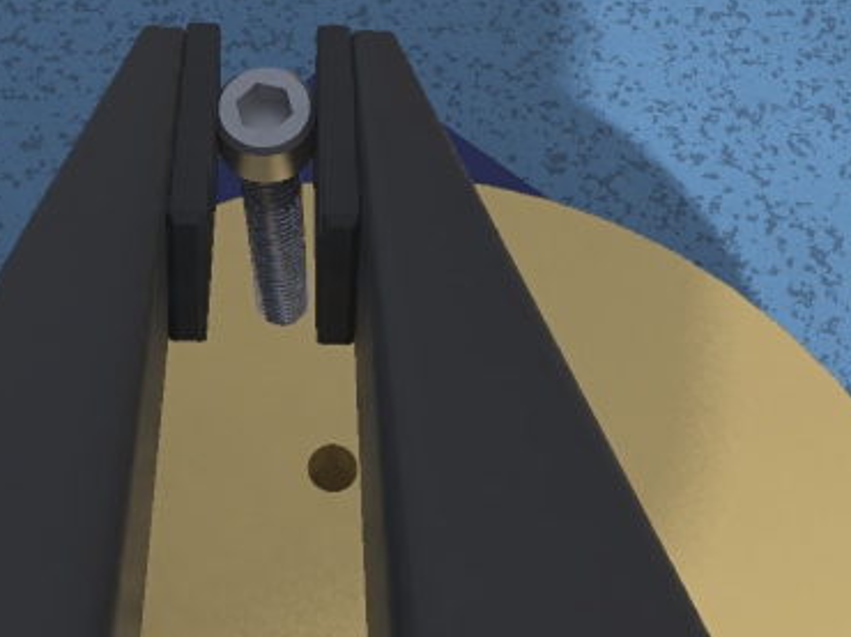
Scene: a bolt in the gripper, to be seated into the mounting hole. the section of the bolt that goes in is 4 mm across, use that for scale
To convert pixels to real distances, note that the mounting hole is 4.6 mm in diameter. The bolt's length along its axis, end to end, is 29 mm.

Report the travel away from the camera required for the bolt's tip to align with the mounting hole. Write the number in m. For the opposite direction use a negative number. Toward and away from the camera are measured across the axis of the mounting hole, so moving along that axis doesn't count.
0.0015
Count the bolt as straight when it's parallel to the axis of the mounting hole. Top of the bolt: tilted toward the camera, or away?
Toward
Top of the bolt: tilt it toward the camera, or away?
Away
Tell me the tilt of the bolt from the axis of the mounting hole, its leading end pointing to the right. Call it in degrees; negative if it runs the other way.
1
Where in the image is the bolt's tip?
(282,302)
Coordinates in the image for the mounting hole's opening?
(332,468)
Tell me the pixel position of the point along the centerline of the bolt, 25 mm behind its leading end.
(267,138)
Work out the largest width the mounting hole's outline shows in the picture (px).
50 px
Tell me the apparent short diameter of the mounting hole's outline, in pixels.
48 px
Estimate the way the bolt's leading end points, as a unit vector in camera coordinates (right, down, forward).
[0.04, 0.55, 0.83]
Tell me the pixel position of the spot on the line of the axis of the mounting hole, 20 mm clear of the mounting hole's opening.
(335,370)
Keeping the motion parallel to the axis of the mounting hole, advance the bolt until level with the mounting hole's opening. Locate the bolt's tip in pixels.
(287,483)
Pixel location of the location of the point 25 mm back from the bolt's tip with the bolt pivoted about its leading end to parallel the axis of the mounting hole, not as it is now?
(278,109)
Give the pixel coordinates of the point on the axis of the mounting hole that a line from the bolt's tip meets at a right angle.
(338,284)
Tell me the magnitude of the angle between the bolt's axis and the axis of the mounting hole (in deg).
5°
